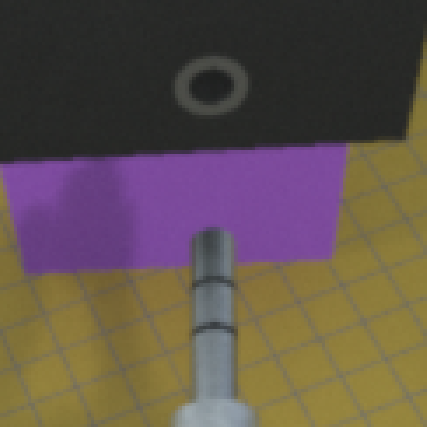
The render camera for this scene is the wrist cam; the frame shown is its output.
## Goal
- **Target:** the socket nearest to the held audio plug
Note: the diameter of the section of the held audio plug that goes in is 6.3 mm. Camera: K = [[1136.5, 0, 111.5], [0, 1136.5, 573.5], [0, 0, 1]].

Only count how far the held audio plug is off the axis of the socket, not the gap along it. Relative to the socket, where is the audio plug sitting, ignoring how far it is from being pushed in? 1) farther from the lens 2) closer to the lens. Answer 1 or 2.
1
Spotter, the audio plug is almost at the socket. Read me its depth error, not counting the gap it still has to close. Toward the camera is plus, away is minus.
-1.2 mm
